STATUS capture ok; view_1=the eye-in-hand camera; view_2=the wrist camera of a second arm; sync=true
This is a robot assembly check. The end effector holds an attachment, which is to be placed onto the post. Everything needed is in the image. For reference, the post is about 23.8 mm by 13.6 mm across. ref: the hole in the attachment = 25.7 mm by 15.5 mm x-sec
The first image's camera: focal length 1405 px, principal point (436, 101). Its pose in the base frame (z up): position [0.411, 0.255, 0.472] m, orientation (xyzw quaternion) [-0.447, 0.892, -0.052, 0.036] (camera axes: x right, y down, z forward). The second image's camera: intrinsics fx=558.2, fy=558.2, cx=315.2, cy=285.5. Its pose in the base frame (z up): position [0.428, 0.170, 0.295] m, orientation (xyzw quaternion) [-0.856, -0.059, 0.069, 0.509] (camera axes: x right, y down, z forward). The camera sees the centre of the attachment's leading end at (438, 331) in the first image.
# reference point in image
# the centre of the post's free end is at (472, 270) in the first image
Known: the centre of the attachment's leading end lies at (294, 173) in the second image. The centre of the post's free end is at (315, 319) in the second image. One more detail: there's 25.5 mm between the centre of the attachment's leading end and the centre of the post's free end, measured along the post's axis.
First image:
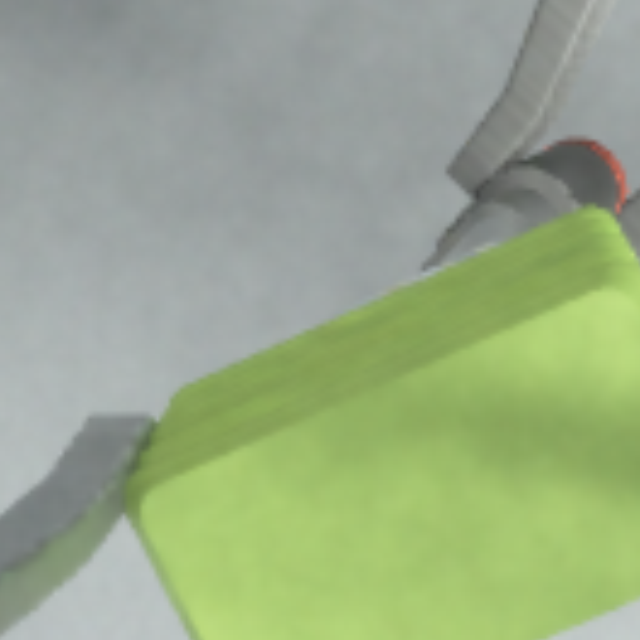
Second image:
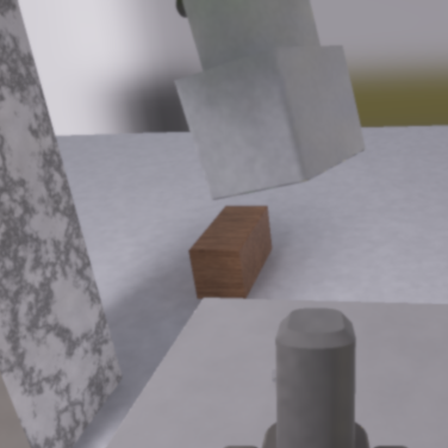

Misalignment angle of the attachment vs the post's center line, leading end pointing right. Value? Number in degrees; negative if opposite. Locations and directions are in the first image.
-16

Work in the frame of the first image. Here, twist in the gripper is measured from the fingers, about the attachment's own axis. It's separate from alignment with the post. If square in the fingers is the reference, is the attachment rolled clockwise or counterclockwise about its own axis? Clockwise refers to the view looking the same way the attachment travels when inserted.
Counterclockwise

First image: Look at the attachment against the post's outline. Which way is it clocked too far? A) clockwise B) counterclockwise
A

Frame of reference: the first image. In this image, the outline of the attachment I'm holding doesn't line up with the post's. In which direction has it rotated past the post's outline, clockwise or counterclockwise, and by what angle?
Clockwise, 24°.

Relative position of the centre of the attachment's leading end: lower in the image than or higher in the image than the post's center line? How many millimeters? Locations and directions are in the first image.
3.9 mm lower
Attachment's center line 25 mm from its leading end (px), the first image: (438, 390)
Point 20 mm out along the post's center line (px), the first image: (438, 296)
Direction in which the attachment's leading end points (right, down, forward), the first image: [0.00, -0.14, 0.99]
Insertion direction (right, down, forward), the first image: [0.28, -0.08, 0.96]
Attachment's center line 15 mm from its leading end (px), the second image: (271, 84)
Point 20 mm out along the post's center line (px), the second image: (316, 205)
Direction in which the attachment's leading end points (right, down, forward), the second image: [0.25, 0.92, 0.30]
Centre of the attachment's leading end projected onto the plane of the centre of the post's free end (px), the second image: (295, 316)
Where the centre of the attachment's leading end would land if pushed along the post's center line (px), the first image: (481, 294)
